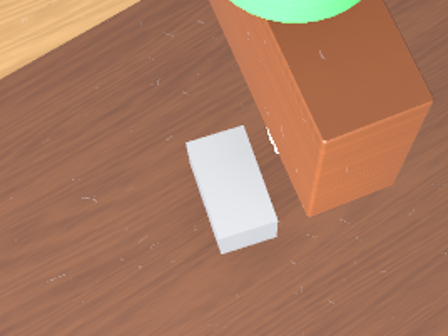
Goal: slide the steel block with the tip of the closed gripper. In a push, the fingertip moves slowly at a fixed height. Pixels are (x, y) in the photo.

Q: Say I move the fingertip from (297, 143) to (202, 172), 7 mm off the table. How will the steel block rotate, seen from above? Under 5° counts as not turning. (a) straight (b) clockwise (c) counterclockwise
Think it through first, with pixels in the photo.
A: In the photo, it goes mostly left.
The center of mass is at (232, 190).
The push's line passes above the center of mass.
Pushing left, above the center of mass, turns it counterclockwise.
Answer: c
